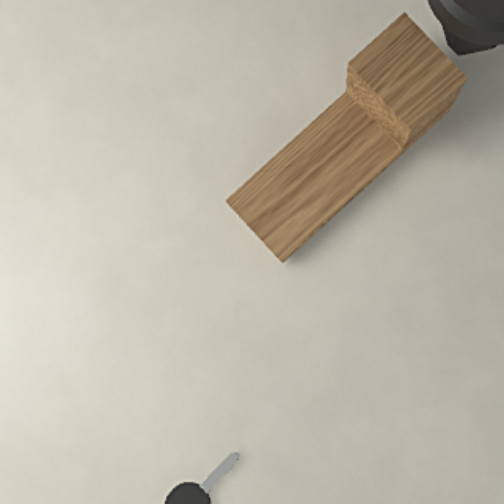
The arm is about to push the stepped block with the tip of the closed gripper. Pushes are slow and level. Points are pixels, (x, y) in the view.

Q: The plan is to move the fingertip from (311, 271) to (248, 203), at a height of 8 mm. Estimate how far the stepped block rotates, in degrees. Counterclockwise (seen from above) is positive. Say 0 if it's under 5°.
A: -25
